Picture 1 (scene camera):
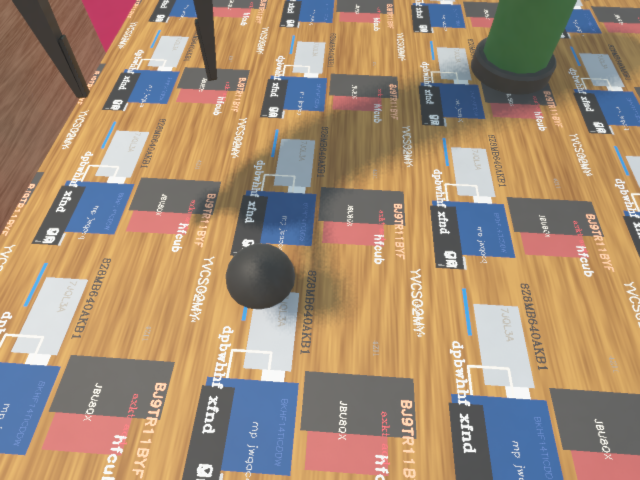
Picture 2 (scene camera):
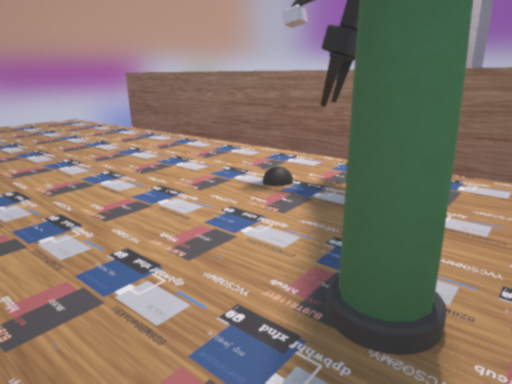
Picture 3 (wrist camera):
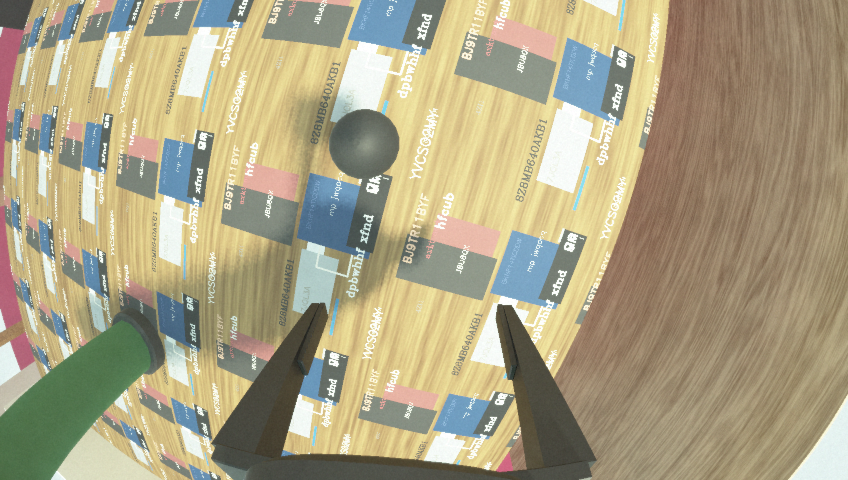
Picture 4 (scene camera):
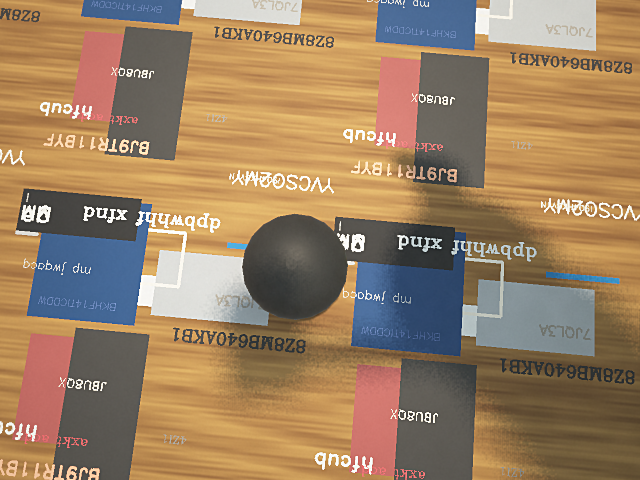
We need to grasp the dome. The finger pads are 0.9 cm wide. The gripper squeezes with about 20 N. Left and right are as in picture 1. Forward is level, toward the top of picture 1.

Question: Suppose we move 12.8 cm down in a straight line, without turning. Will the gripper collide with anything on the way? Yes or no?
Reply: No
